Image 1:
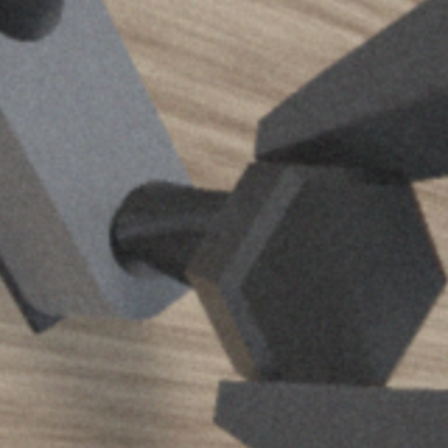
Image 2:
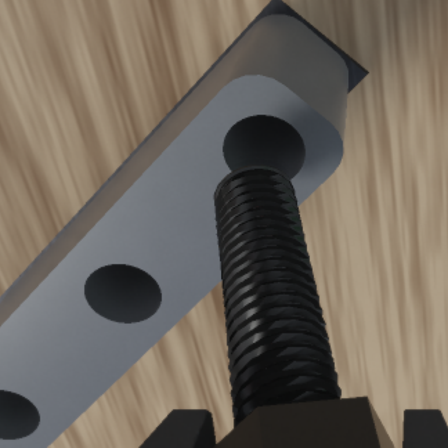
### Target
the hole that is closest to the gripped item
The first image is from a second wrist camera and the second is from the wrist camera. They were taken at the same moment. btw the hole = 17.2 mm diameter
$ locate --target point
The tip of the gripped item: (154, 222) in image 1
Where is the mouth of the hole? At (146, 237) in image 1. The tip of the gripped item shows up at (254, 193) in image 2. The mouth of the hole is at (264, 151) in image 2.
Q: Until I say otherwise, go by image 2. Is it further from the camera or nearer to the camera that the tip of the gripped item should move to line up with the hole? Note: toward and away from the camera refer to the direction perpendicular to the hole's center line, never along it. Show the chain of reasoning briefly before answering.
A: Image 2: tip at (254, 193), hole at (264, 151)
Image 1: tip at (154, 222), hole at (146, 237)
Let g be the gap along the axis, d the offset away from image 2's camera, and s the offset to the right in image 2
s ≈ 0.4 mm
In image 2 it looks 8.5 mm out along the axis: 0.49 g + 0.87 d = 8.5
In image 1 it looks 1.8 mm out along the axis: 0.51 g - 0.66 d - 0.55 s = 1.8
Solving: g = 9.6 mm, d = 4.4 mm
Final answer: Nearer
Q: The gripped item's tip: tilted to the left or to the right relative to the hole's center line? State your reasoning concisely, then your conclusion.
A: Tip at (254, 193)
50 mm back along its center line: (289, 417)
If it were straight, that would be at (199, 387)
The difference has a component of 97.5 px to the right
At about 7.21 px/mm, that's 97.5 / 7.21 = 13.5 mm
Its tail end leans asin(13.5 / 50) = 16° that way, so its tip points to the left
Final answer: Left
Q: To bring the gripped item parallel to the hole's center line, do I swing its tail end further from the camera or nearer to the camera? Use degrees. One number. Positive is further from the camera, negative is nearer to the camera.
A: -6
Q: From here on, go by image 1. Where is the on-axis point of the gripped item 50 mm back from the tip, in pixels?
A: (273, 262)
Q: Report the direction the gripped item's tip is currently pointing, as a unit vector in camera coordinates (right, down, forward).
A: [-0.31, -0.20, 0.93]
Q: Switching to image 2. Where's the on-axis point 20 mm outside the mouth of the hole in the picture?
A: (249, 202)
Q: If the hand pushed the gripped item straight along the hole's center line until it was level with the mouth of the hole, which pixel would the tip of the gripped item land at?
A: (261, 169)
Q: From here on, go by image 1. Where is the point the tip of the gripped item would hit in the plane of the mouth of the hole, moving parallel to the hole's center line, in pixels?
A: (129, 226)
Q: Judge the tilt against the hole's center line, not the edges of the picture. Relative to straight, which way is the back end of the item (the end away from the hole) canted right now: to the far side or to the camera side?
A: Camera side
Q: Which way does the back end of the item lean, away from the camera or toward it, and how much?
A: Toward the camera, 14 degrees.
